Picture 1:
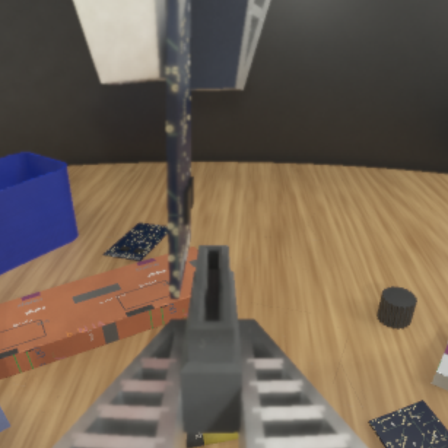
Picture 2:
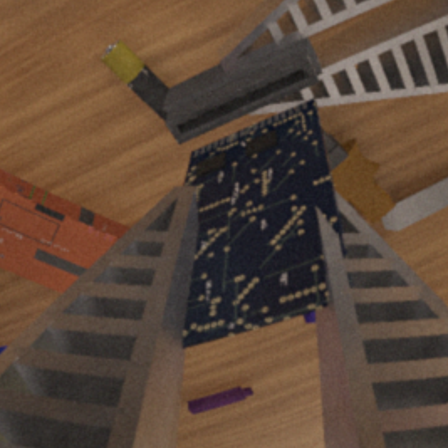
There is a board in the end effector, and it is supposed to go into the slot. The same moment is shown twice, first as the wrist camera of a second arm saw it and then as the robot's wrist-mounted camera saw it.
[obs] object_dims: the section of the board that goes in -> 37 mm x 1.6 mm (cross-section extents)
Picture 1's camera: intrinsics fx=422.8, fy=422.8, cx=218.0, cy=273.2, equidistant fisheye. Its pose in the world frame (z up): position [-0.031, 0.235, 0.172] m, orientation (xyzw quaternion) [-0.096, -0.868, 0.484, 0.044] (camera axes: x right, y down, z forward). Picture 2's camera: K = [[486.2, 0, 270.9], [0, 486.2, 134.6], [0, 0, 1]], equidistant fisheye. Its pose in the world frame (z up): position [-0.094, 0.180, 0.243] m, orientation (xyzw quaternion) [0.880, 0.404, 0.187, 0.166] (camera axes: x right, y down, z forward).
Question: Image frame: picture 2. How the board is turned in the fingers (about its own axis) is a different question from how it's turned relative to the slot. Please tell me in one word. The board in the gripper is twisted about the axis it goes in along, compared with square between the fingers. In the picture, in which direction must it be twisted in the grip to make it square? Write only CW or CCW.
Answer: CW
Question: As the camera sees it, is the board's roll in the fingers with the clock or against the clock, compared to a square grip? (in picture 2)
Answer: against the clock
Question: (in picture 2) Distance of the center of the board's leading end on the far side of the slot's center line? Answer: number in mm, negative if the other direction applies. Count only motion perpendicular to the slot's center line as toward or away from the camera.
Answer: +5.3
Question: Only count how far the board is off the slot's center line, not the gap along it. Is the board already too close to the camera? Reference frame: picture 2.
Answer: No
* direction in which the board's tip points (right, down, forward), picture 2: [-0.01, -0.50, 0.87]
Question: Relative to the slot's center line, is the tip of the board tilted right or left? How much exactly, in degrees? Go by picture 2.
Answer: right, 1.4°
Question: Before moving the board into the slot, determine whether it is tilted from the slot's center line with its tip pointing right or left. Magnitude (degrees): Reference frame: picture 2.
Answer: right, 1.4°
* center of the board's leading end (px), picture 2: (252, 127)
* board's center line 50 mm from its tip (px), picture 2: (246, 261)
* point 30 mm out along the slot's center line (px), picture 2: (237, 166)
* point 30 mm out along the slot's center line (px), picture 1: (211, 132)
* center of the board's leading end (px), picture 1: (182, 262)
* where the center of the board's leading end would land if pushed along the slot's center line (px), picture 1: (183, 277)
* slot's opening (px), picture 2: (240, 103)
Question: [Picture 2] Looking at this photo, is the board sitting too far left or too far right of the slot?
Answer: It's sitting too far right.
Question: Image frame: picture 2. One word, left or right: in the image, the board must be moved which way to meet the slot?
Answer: left
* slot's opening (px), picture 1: (212, 276)
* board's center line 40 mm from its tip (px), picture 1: (181, 64)
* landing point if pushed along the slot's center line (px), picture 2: (252, 121)
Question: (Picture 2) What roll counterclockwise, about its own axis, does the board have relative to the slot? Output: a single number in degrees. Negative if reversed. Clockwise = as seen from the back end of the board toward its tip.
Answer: +0.4
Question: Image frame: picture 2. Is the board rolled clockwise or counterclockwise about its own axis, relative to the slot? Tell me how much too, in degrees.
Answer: counterclockwise, 0.4°
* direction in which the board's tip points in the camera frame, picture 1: [-0.01, 0.93, 0.36]
